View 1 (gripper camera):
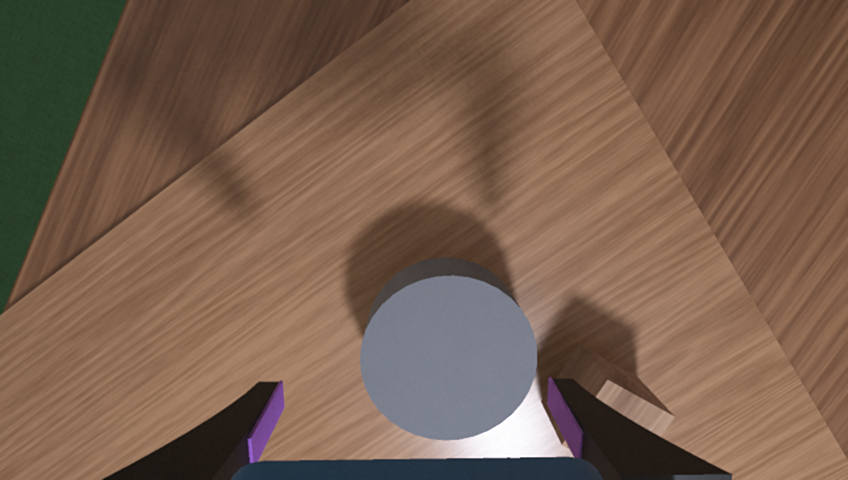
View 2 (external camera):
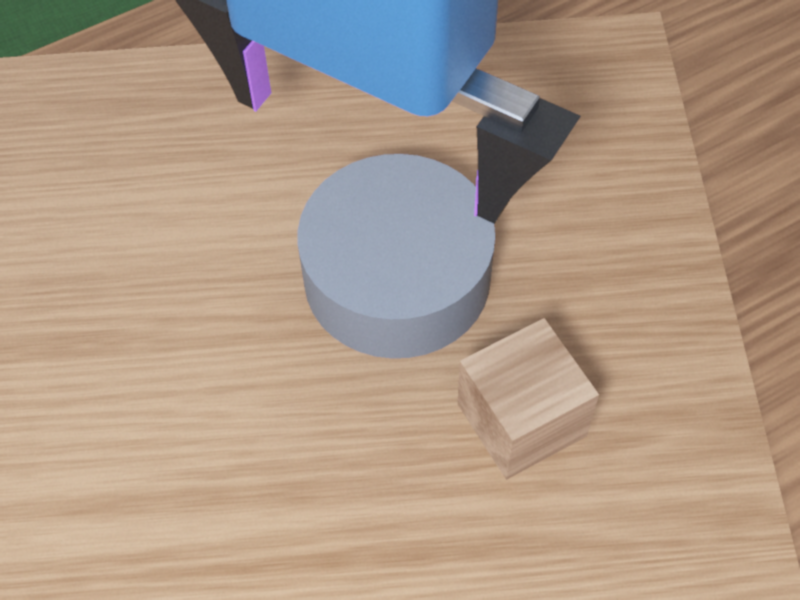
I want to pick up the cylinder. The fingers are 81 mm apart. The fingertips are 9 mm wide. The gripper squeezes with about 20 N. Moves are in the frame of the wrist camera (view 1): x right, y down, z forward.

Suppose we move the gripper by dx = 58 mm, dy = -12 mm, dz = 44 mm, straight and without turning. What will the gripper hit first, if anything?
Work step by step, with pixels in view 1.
Path of the gripper's tip: [416, 392] to [563, 327]
Height above the table: 58 mm to 14 mm
After 52 mm, a finger hits the cylinder at [417, 333].
Answer: The cylinder

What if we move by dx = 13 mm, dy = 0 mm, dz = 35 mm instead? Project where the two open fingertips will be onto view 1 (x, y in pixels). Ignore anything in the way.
[346, 363] and [558, 361]

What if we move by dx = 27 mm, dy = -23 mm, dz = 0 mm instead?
[373, 317] and [636, 314]

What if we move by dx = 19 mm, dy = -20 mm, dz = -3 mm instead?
[345, 330] and [614, 328]

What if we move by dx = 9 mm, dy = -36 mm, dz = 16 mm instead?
[323, 272] and [560, 270]

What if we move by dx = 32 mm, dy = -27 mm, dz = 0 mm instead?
[387, 304] and [650, 302]

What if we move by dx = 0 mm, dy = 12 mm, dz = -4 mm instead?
[278, 440] and [549, 436]

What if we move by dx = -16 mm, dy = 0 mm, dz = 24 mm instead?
[258, 372] and [486, 369]
